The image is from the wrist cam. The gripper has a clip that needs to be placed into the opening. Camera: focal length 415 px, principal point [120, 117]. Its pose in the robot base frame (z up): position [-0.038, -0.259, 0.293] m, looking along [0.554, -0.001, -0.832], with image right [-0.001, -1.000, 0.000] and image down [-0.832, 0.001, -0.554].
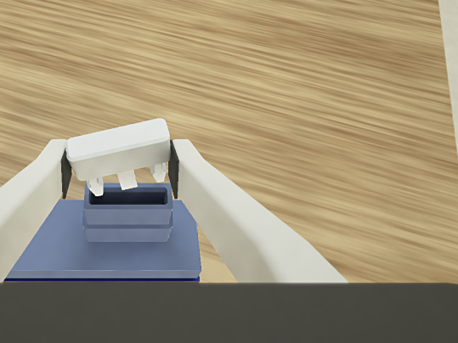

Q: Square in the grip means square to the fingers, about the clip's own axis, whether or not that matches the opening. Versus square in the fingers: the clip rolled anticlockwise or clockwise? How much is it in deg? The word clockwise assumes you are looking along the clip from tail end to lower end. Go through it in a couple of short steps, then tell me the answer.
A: Across its lower end, its midline runs from [94, 189] to [162, 174]
Square in the fingers, that would run from [94, 183] to [163, 179]
So it's rolled about 10° anticlockwise
Final answer: anticlockwise, 10 deg

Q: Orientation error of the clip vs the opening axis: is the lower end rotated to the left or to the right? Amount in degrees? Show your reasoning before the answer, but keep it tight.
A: Lower end at [128, 181]
30 mm back along its center line: [118, 145]
If it were straight, that would be at [129, 145]
The difference has a component of 11.5 px to the left
At about 2.82 px/mm, that's 11.5 / 2.82 = 4.1 mm
Its tail end leans asin(4.1 / 30) = 8° that way, so its lower end points to the right
Final answer: right, 8 deg

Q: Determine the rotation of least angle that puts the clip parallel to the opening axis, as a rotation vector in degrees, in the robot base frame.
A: [8, 0, 0]

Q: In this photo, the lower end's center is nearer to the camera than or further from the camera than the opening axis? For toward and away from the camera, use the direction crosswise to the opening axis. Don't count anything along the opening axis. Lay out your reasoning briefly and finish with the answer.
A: Lower end at [128, 181], opening at [128, 195]
Gap along the axis ≈ 7.2 mm
Pushed straight in, it lands at [128, 188]
Its miss has a component of 7.0 px further from the camera
Scale that way ≈ 2.19 px/mm
Offset = 7.0 / 2.19 = 3.2 mm
Final answer: further

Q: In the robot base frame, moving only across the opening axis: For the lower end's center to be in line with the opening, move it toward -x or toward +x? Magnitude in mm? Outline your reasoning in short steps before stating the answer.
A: Move to the right ≈ 0.1 mm, along [-0.05, -1.00, 0.00]
Move further from the camera ≈ -3.2 mm, along [1.00, -0.05, 0.00]
x: 0.1 × -0.05 + -3.2 × 1.0 = -3.2 mm
Final answer: -x, 3.2 mm

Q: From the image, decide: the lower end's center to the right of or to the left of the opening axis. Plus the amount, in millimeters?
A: left, 0.1 mm

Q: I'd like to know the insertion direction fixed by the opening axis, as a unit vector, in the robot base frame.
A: [0.00, 0.00, -1.00]

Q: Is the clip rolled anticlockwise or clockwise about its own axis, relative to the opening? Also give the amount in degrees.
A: anticlockwise, 10 deg

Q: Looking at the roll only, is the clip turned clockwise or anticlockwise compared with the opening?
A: anticlockwise

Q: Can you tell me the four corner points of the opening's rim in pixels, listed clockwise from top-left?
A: [89, 187], [167, 187], [168, 204], [88, 204]

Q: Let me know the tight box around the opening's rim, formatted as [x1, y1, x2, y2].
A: [88, 187, 168, 204]

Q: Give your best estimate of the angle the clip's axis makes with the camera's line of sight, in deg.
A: 26 deg

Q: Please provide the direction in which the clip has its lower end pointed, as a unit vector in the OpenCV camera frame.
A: [0.14, 0.55, 0.82]

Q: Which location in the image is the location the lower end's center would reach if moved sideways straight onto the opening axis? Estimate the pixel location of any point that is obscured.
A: [128, 188]

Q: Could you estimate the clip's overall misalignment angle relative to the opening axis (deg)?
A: 8 deg
